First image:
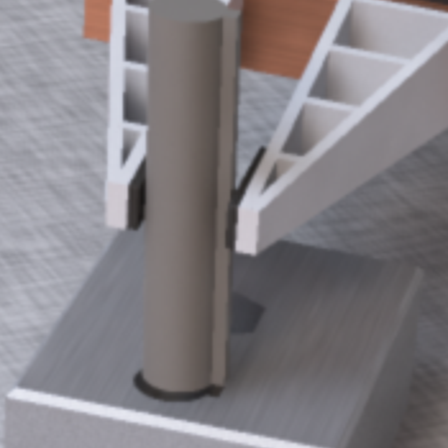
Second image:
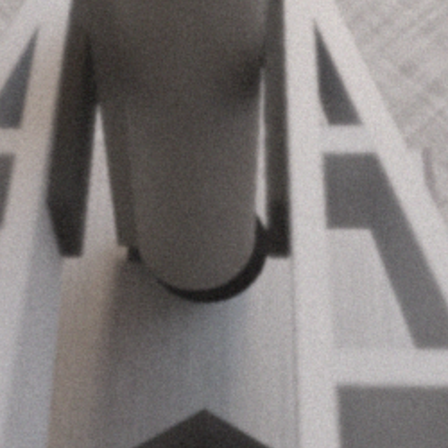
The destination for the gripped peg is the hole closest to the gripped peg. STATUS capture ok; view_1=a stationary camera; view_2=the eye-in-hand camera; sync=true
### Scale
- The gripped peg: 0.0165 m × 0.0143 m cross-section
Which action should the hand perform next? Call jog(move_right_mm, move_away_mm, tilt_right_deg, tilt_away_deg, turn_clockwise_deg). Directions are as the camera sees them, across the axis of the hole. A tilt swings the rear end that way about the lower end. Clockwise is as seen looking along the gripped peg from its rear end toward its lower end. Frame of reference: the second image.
jog(1.2, -0.4, -3, 0, 0)
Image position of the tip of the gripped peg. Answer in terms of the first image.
[179, 374]
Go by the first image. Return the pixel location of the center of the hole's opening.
[172, 382]
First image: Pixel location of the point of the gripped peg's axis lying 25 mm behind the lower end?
[182, 259]
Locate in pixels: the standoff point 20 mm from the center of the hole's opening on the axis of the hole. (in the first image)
[179, 292]
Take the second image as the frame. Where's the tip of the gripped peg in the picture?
[195, 234]
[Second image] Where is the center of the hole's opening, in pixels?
[206, 245]
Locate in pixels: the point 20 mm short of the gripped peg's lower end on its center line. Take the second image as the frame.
[193, 146]
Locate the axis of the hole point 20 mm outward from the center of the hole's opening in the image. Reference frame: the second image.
[197, 159]
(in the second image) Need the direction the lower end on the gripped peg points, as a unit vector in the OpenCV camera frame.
[0.04, 0.66, 0.75]
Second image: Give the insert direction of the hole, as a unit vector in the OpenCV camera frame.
[0.09, 0.66, 0.74]
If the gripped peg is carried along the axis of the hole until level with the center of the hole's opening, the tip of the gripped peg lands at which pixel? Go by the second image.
[196, 243]
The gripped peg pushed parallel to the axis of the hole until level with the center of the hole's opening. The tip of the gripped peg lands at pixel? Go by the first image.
[178, 384]
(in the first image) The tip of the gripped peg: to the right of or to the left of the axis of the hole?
Right
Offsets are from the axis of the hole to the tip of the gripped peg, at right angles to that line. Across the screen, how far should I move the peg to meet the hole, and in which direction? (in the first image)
1.2 mm to the left
